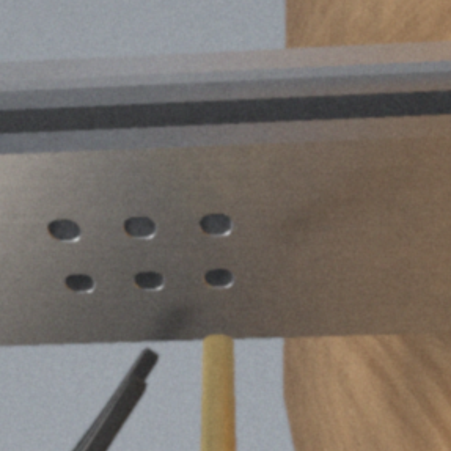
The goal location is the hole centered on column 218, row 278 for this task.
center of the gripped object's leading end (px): [218, 343]
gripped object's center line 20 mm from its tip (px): [218, 406]
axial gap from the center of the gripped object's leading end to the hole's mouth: 28.1 mm
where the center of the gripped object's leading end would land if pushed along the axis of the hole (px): [218, 259]
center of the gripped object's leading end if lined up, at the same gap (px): [218, 360]

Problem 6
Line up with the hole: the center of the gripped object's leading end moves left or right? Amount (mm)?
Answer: 0.1 mm right

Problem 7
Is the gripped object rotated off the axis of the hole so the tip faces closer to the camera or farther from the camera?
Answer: farther

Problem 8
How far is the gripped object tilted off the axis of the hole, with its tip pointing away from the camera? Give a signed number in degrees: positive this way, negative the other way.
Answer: 5

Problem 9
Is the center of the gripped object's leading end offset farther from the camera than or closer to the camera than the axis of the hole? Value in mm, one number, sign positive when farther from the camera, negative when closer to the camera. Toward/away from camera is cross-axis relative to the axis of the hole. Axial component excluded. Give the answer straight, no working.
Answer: -6.2

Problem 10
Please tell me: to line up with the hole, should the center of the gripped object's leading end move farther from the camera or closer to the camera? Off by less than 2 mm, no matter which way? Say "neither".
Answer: farther
